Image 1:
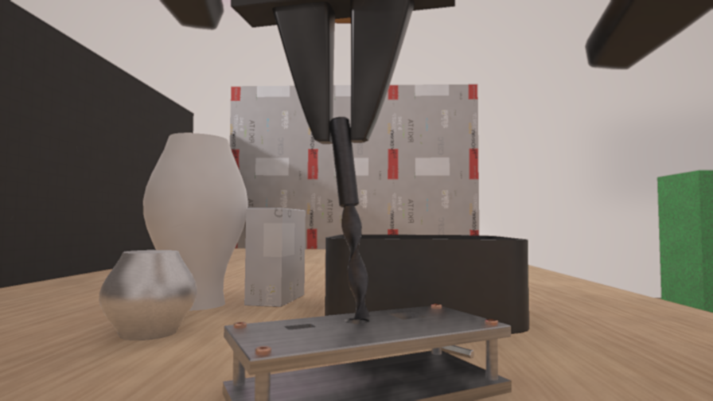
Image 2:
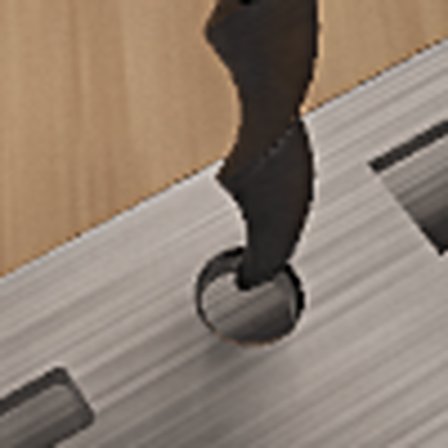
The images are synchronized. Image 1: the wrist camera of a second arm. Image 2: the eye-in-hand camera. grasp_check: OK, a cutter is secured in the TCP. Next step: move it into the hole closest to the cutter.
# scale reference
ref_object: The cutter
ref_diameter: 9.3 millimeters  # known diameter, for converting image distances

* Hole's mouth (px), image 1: [356, 320]
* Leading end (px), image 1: [362, 317]
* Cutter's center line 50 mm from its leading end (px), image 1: [349, 206]
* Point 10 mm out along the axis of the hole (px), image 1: [357, 297]
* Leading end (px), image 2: [267, 258]
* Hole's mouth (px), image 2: [249, 295]
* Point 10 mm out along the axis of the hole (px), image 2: [259, 252]
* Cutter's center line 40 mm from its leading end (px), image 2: [260, 33]
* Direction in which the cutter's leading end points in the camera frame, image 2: [0.11, 0.50, 0.86]
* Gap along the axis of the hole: 0.5 mm
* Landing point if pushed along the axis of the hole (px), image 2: [266, 260]
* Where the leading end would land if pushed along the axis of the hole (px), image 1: [362, 318]
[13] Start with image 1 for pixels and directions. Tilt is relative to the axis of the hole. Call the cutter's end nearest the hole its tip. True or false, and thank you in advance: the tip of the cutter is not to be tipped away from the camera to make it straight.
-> False
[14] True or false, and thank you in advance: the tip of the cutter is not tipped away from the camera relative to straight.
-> True
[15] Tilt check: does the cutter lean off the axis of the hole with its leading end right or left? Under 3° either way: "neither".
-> Right
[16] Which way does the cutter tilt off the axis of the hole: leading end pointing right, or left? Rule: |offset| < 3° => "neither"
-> Right
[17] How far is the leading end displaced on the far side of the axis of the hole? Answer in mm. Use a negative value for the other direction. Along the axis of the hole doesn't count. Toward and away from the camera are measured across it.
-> 3.8
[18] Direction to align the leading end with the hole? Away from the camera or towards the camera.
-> Towards
